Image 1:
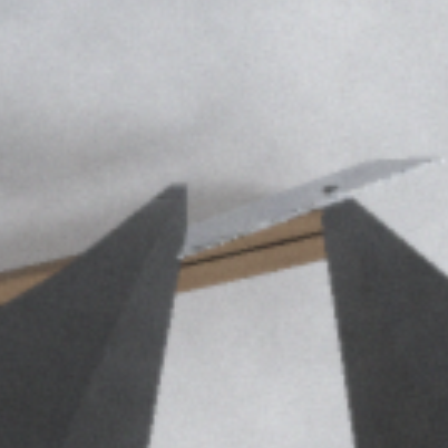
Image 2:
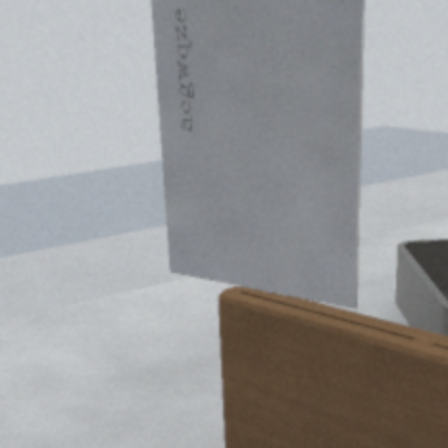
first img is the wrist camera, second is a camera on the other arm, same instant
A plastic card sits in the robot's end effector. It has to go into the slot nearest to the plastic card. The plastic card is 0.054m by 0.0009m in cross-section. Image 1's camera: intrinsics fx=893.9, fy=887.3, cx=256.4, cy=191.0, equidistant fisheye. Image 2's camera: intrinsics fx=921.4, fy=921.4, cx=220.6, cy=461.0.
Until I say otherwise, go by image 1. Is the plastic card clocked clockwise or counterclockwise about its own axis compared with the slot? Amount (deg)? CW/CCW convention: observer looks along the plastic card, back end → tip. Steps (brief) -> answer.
Across its tip, its midline runs from [161, 237] to [362, 164]
Matched to the slot, that would run from [157, 225] to [366, 176]
So it's rolled about 7° counterclockwise
Answer: 7° counterclockwise

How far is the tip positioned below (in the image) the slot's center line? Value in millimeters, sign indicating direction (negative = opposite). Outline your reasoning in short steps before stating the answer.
Tip at [261, 201], slot at [236, 253]
Gap along the axis ≈ 6.7 mm
Pushed straight in, it lands at [261, 200]
Its miss has a component of 53.0 px up in the image
Scale that way ≈ 4.03 px/mm
Offset = 53.0 / 4.03 = 13.2 mm
Answer: -13.2

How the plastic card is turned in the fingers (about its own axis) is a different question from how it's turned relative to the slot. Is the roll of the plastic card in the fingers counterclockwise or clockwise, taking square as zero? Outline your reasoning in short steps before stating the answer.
Across its tip, its midline runs from [161, 237] to [362, 164]
Square in the fingers, that would run from [154, 199] to [368, 202]
So it's rolled about 21° counterclockwise
Answer: counterclockwise

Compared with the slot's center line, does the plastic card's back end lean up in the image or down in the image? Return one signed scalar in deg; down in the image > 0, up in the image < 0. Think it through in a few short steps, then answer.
Tip at [261, 201]
50 mm back along its center line: [263, 211]
If it were straight, that would be at [263, 211]
The difference has a component of 0.0 px up in the image
At about 5.44 px/mm, that's 0.0 / 5.44 = 0.0 mm
Its back end leans asin(0.0 / 50) = 0° that way
Answer: 0

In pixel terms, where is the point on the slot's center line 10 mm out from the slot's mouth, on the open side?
[235, 257]

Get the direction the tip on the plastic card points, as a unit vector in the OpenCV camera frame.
[0.00, -0.03, 1.00]

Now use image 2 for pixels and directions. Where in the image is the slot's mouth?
[319, 313]

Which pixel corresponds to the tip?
[256, 289]

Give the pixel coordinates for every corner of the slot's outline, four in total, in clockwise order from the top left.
[240, 293], [244, 291], [412, 337], [408, 338]

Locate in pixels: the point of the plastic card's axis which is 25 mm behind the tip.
[253, 176]

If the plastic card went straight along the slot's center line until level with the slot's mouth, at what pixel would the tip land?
[257, 317]
